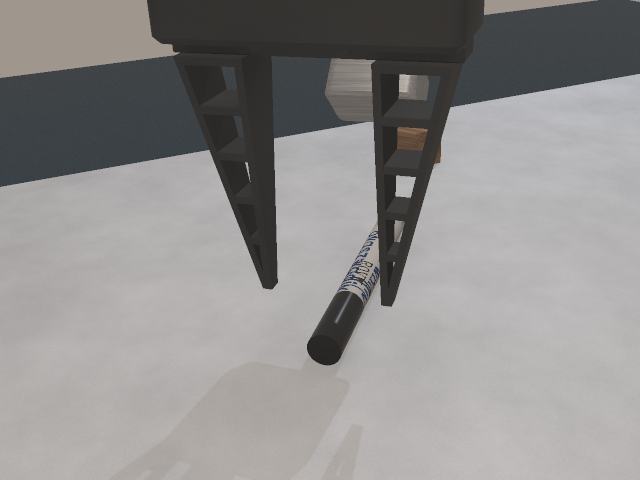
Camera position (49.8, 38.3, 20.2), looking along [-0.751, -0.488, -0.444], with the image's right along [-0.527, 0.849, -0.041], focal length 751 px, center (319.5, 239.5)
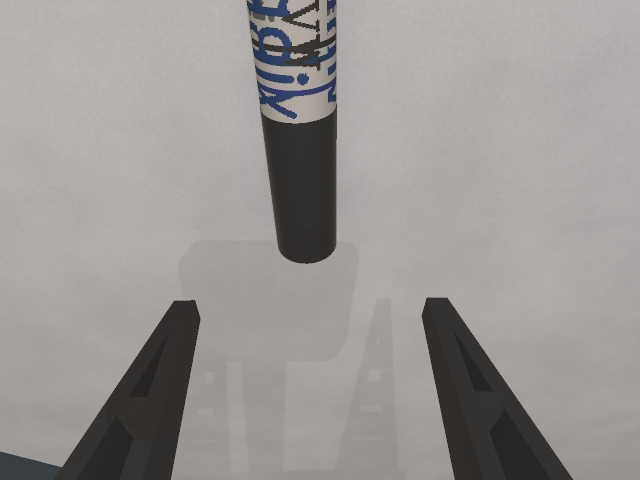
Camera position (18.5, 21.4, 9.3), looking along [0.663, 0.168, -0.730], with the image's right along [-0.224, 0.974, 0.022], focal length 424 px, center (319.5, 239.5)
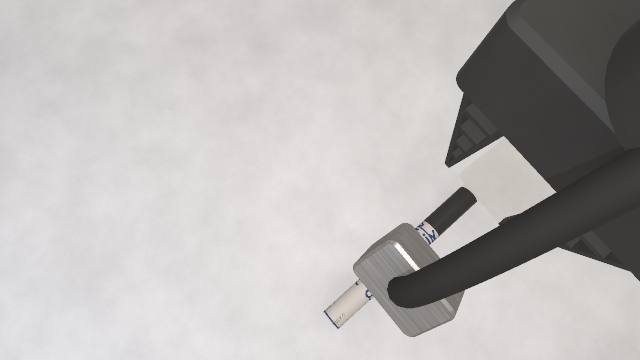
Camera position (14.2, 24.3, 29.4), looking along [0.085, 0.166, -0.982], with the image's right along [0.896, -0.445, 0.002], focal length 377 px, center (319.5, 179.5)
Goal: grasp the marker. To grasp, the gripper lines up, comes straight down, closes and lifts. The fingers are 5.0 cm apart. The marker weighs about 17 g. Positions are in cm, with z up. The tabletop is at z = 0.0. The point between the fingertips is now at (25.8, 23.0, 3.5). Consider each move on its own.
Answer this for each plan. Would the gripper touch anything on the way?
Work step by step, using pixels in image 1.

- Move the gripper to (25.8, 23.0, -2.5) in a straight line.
Path of the gripper's tip: (327, 293) to (332, 403)
Height above the table: 3.5 cm to -2.5 cm
After 3.5 cm, a finger hits the table at (392, 365).
Answer: Yes.

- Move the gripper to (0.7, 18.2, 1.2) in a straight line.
Path of the gripper's tip: (327, 293) to (450, 150)
Height above the table: 3.5 cm to 1.2 cm
After 24.2 cm, a finger hits the hexagonal block at (413, 133).
Answer: Yes.
